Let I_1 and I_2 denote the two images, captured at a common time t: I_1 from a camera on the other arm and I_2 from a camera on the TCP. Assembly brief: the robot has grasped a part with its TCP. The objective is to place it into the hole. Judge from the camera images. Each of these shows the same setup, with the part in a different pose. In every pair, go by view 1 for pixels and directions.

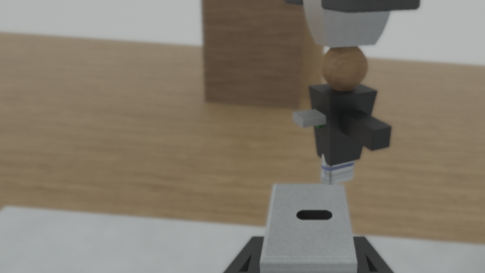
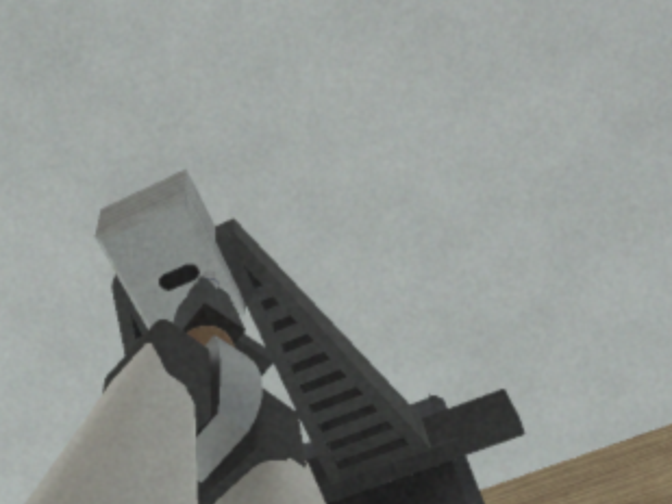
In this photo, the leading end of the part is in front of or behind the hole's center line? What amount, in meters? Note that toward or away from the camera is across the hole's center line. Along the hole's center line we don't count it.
behind, 0.0007 m
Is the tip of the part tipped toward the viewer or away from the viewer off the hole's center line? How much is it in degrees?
toward, 2°
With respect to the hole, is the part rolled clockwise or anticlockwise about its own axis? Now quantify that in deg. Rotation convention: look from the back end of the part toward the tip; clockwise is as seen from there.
anticlockwise, 28°
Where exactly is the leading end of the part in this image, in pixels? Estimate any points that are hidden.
(336, 178)
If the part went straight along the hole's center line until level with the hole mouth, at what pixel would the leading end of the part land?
(335, 213)

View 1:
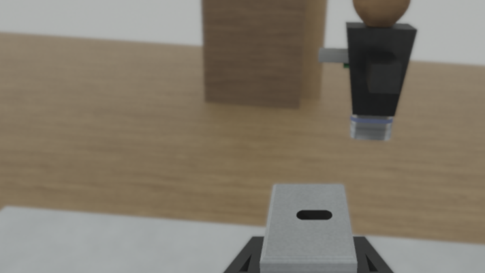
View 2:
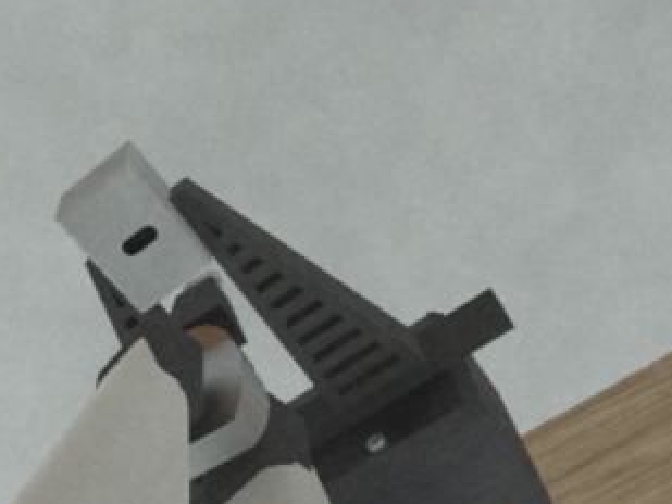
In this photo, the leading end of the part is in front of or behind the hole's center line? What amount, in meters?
in front, 0.0057 m
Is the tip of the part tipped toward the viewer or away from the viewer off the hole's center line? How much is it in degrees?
0°
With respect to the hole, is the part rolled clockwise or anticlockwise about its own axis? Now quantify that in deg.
clockwise, 5°
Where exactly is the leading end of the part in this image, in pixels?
(370, 136)
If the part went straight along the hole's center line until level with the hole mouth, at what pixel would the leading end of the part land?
(363, 233)

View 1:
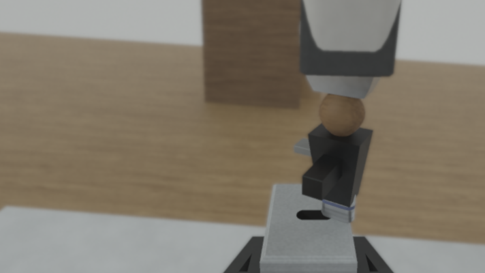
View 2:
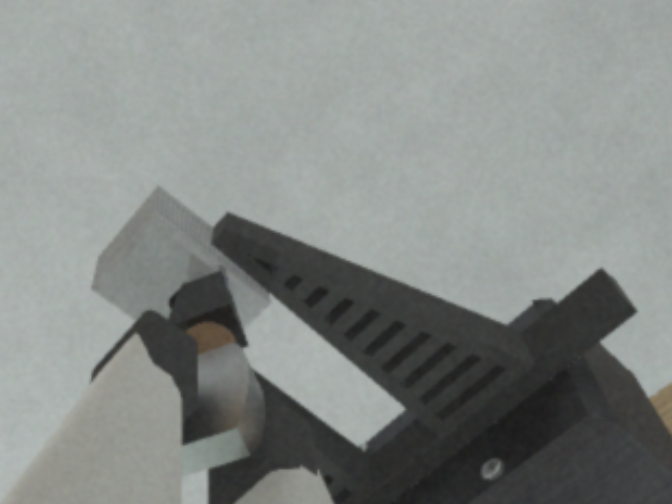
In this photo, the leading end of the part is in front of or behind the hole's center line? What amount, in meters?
in front, 0.0001 m
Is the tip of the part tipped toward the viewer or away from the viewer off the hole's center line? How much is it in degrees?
0°
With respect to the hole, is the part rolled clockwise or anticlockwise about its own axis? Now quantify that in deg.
clockwise, 28°
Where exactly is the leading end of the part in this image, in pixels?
(337, 215)
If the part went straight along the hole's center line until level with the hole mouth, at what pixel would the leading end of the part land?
(337, 216)

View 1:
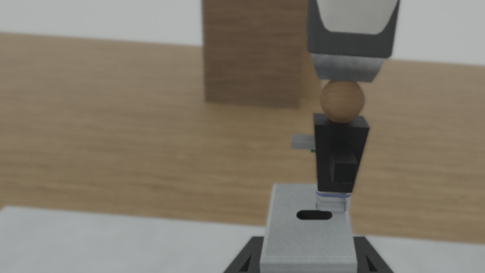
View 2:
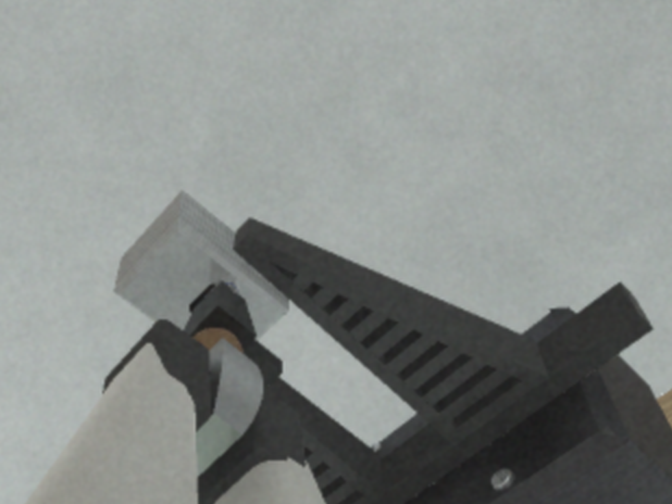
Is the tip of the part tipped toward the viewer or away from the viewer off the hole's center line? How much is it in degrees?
toward, 5°
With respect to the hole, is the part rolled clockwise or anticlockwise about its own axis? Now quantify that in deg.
anticlockwise, 1°
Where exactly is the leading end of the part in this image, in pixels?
(331, 207)
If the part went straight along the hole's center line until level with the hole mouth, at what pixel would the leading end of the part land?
(331, 214)
